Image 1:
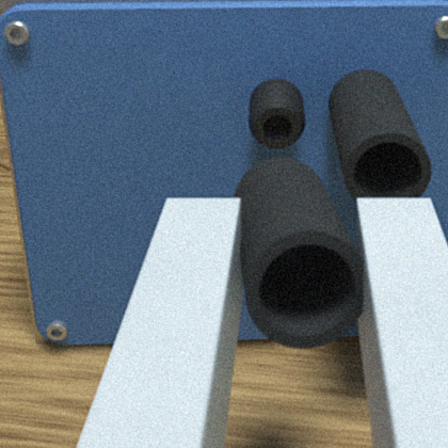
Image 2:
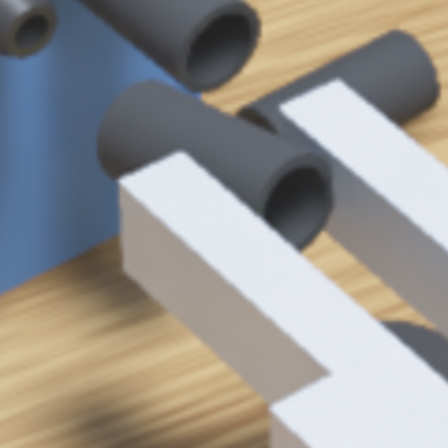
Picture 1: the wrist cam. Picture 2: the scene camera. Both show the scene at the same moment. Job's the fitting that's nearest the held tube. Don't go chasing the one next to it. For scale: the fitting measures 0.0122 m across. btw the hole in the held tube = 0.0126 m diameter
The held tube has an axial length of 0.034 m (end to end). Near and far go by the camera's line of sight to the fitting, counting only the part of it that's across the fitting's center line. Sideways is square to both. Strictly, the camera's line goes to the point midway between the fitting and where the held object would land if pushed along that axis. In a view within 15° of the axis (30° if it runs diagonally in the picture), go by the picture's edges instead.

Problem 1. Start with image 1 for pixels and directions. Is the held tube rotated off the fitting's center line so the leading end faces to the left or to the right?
Left

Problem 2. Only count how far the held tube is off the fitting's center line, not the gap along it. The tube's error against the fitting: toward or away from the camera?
Away

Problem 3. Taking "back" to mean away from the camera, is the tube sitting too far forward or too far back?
too far back

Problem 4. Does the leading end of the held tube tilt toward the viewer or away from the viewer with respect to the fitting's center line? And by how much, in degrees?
10° away

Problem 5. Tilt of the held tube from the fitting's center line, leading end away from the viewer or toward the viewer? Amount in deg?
10° away

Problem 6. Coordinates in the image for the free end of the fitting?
(277, 128)

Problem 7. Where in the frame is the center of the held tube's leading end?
(279, 201)

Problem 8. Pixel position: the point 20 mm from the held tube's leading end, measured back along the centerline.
(293, 247)

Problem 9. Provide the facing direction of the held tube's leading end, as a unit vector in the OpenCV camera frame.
[-0.13, -0.15, 0.98]

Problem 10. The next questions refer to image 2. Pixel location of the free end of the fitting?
(31, 31)

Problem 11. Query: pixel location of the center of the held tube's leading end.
(137, 130)

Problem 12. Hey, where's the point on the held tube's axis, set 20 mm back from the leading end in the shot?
(228, 174)

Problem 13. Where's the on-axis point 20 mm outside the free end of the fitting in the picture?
(110, 97)

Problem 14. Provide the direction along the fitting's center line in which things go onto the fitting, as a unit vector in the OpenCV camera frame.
[-0.70, -0.47, 0.54]

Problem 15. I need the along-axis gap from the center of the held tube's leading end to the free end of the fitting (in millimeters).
26.7

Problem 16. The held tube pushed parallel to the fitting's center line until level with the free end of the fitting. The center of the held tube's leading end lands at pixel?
(31, 41)

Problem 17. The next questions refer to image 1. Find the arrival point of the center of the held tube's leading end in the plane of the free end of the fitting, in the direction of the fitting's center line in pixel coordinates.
(276, 136)
